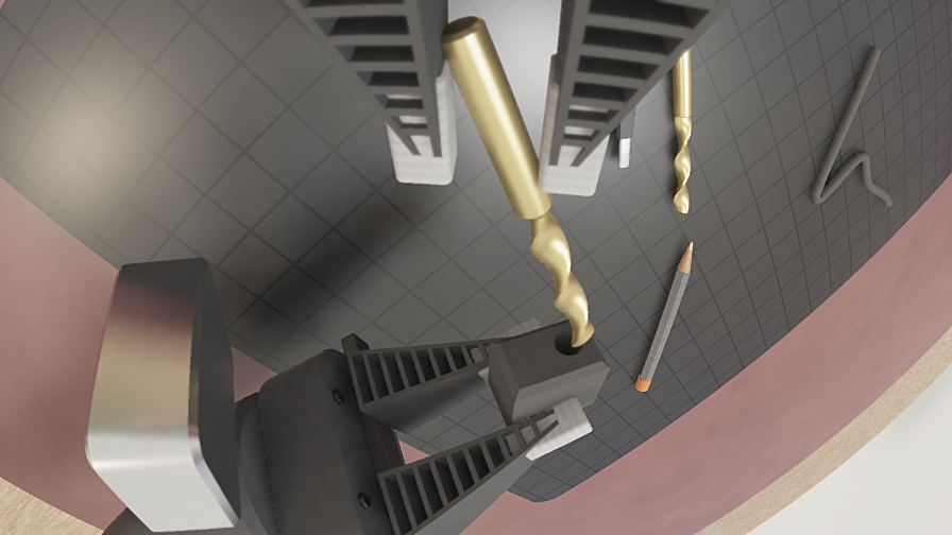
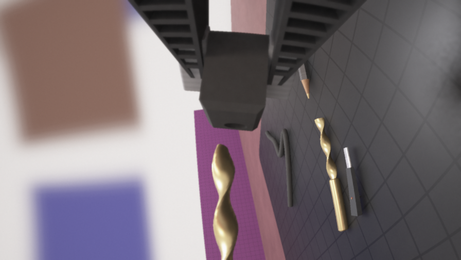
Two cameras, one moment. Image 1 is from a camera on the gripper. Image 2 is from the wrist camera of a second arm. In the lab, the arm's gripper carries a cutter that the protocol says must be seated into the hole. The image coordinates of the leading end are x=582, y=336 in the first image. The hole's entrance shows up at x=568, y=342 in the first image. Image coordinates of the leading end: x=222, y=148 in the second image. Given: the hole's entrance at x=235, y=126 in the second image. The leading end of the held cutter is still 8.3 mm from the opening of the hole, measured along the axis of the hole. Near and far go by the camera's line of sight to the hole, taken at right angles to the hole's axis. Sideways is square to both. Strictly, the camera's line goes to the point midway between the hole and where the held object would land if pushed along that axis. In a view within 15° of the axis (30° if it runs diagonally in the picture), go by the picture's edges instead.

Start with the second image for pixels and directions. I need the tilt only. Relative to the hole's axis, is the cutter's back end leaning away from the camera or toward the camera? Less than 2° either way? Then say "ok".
Toward
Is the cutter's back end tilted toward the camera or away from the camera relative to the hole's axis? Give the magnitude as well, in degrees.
20° toward
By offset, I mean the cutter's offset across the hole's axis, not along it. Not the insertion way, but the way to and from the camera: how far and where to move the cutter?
1.2 mm closer to the camera
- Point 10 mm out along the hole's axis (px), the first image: x=574, y=322
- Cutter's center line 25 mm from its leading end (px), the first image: x=560, y=277
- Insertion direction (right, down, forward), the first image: [0.00, 0.64, 0.77]
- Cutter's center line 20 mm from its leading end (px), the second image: x=225, y=204
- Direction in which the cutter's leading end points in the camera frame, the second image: [-0.05, -0.85, 0.52]
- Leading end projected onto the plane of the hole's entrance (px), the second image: x=225, y=125
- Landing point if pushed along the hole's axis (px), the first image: x=577, y=352
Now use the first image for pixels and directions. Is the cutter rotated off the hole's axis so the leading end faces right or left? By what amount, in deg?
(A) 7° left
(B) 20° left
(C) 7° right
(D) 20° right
D
